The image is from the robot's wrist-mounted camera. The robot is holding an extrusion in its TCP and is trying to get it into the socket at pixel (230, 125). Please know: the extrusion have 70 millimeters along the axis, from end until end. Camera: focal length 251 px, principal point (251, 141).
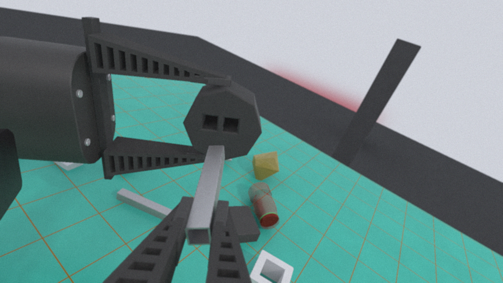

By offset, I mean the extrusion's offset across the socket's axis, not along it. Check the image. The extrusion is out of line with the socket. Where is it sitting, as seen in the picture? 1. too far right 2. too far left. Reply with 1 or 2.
2
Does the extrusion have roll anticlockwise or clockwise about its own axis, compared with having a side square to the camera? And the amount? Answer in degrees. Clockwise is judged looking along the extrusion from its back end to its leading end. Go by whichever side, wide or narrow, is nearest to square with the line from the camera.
14.9° anticlockwise
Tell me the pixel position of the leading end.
(216, 152)
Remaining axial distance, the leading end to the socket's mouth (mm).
22.3 mm
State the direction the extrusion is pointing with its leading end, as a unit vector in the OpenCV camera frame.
[-0.02, -0.45, 0.89]
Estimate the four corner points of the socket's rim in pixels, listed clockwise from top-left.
(223, 117), (239, 119), (237, 133), (222, 131)
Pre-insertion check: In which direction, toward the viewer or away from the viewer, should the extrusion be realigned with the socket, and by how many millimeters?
Toward the viewer, 10.7 mm
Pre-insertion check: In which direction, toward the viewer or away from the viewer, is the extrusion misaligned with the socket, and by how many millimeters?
Away from the viewer, 10.7 mm
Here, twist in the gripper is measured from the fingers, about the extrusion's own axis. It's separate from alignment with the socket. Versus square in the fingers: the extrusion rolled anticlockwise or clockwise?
anticlockwise
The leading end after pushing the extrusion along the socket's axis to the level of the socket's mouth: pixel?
(220, 137)
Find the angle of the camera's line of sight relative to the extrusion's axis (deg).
30.0
